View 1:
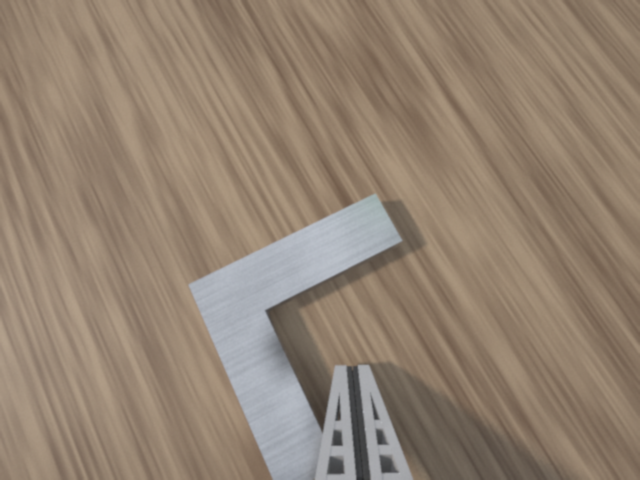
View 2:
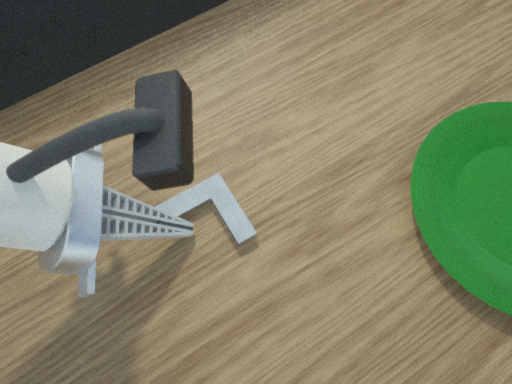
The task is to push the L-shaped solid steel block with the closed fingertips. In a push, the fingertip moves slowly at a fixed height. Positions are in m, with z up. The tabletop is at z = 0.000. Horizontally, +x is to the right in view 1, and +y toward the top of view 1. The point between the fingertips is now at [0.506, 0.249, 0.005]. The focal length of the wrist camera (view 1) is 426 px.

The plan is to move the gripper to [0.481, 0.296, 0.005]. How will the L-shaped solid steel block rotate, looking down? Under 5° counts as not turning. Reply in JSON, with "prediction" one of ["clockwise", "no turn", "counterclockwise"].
{"prediction": "counterclockwise"}

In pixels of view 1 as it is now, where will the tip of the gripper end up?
[278, 235]

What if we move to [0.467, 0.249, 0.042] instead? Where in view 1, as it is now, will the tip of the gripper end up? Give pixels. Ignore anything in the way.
[206, 384]

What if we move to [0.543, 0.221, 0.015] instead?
[478, 474]
